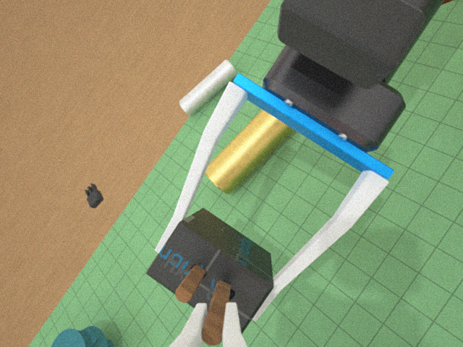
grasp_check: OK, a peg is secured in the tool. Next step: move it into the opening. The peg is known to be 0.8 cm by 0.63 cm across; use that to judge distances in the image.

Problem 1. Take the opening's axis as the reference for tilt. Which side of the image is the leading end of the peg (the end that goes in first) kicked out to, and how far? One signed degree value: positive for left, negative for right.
2°
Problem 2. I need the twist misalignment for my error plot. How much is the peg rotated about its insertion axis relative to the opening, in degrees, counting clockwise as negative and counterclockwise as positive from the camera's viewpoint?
8°
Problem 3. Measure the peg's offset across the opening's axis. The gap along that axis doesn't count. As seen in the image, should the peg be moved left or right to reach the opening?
Right
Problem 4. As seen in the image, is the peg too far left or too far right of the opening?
Too far left
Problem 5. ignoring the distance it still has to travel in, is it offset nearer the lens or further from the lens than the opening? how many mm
nearer the lens, 4.5 mm
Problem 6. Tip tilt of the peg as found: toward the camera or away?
As found, the tip is tilted 4° away from the camera.
